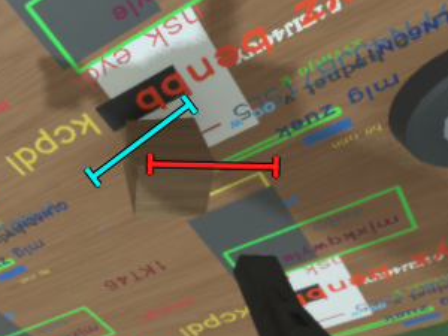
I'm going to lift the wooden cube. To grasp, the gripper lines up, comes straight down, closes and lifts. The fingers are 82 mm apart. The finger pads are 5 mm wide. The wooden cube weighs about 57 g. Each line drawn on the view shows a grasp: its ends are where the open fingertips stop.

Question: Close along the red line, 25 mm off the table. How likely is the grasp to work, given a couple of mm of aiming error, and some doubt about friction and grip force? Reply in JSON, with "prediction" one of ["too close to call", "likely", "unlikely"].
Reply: {"prediction": "unlikely"}
